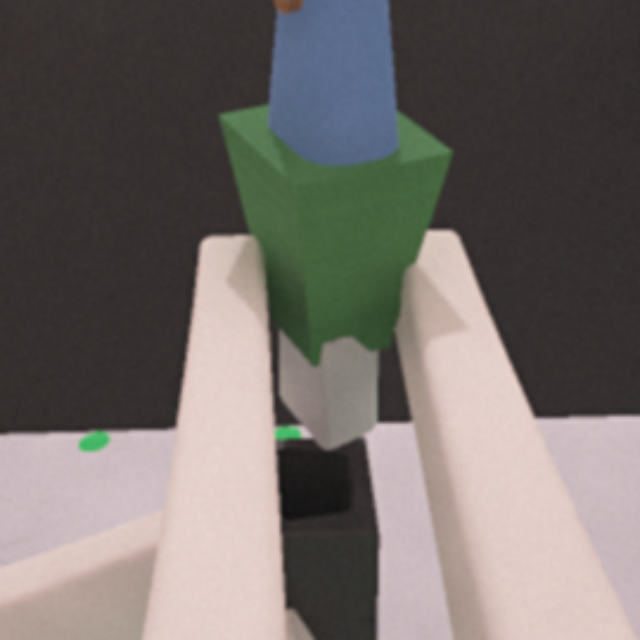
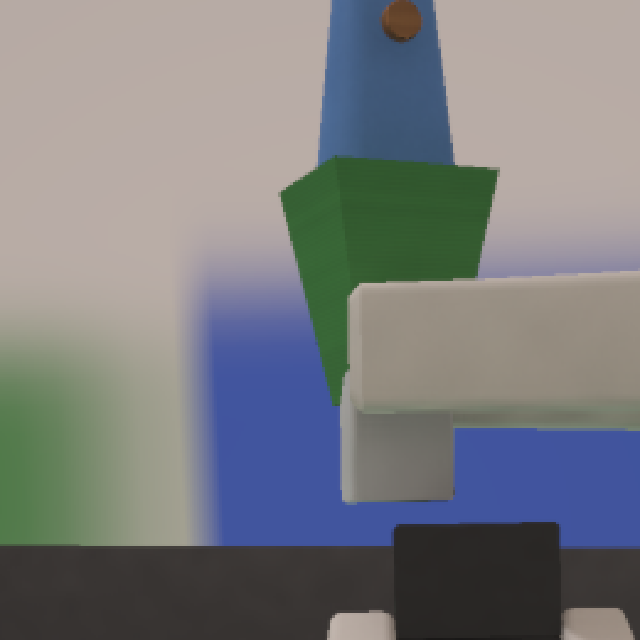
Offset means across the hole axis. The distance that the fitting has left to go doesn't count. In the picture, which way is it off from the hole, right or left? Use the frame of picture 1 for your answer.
right

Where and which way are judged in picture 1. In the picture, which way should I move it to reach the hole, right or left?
left

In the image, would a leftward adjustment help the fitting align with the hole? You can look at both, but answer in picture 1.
Yes

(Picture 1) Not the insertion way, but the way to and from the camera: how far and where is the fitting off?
9 mm too far from the camera

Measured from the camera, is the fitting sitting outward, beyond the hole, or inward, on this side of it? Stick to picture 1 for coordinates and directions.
Outward

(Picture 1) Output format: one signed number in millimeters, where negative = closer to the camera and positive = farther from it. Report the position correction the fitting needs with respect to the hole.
-9

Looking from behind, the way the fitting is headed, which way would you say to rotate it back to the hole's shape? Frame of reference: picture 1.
Clockwise.

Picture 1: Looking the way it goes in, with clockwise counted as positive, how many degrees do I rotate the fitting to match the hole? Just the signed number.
+23.0
